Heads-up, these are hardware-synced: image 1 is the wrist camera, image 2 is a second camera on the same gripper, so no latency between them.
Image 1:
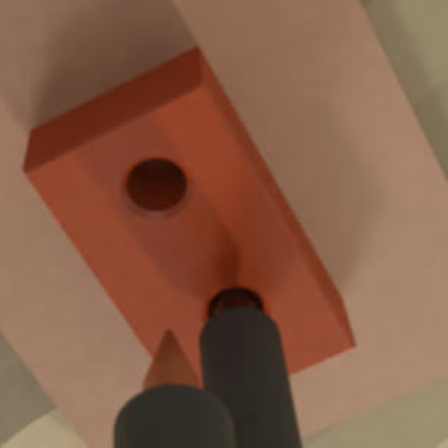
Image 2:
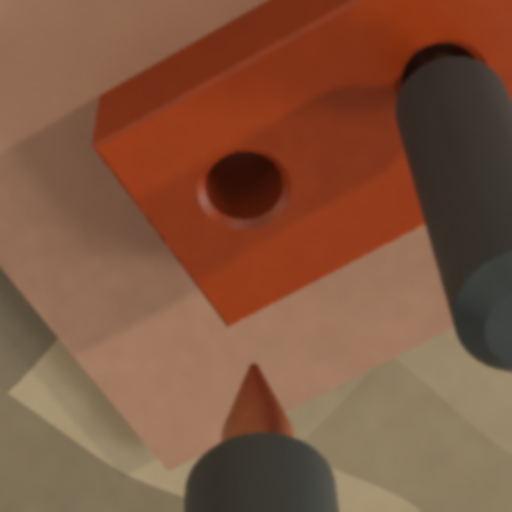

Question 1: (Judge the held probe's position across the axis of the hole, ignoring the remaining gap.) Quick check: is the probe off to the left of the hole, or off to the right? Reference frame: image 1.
It's off to the right.
